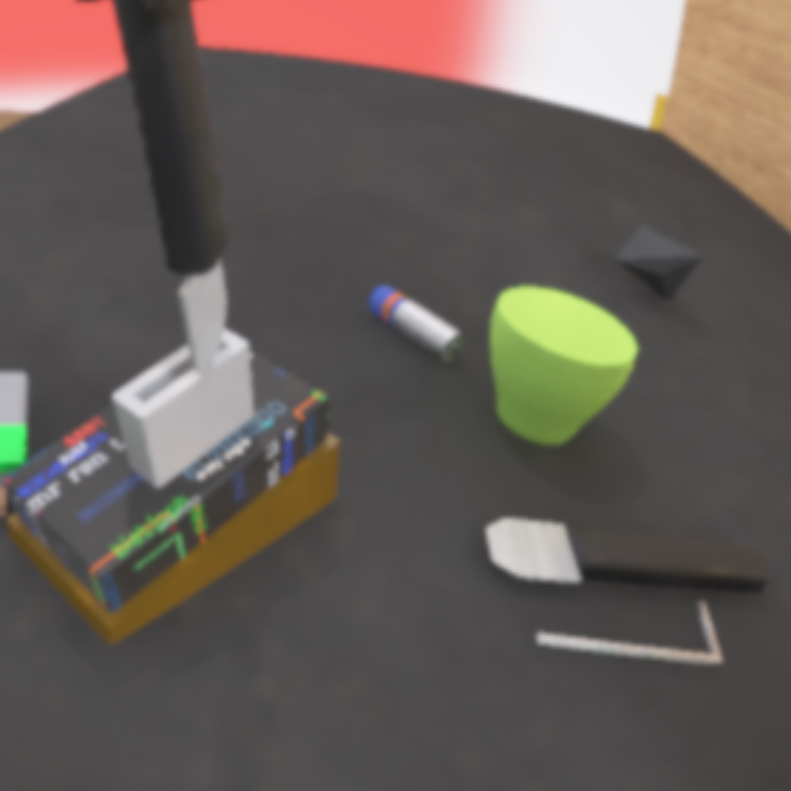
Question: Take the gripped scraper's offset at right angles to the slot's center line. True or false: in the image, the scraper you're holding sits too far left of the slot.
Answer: False

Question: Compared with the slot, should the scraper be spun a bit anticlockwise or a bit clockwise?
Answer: clockwise

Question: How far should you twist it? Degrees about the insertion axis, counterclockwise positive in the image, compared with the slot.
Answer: -30

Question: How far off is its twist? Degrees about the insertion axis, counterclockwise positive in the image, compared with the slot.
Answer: +30

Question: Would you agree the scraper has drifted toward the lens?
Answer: No

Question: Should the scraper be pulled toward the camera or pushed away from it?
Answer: pulled

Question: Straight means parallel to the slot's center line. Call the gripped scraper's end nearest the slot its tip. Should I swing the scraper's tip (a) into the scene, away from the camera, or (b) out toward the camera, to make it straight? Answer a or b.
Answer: b

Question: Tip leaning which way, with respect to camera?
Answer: Away from the camera.

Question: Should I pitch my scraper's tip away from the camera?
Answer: No.
